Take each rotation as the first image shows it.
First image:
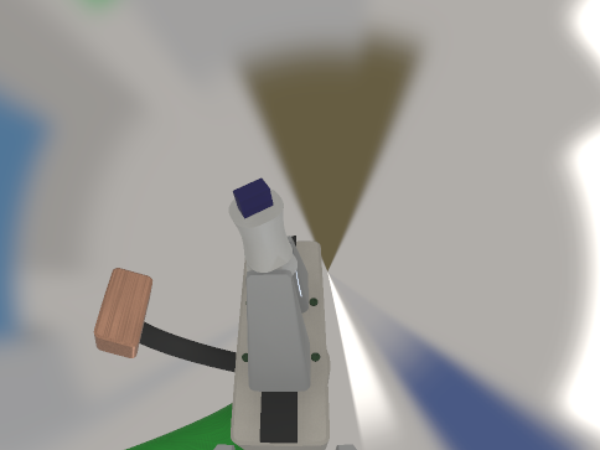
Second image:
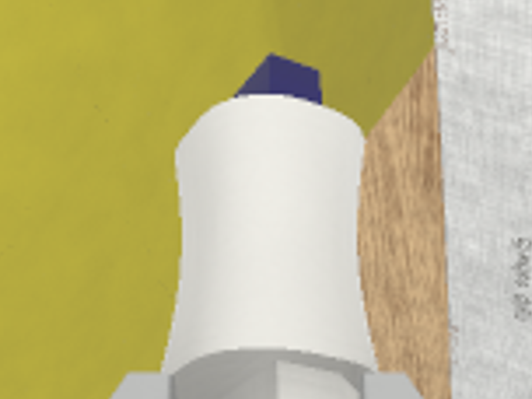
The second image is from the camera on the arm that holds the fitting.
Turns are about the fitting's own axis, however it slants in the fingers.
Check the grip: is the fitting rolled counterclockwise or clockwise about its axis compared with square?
Counterclockwise
